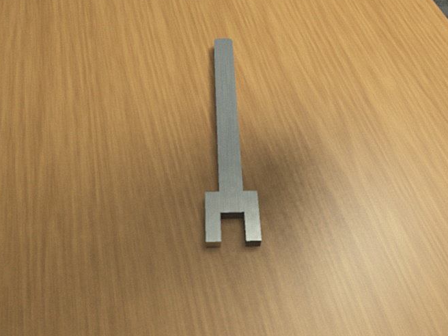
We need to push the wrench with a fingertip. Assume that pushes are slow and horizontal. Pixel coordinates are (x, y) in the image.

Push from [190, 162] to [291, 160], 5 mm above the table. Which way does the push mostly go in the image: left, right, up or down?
right

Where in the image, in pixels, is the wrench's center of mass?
[227, 137]

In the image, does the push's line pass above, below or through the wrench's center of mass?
Below it

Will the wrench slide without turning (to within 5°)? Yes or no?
No
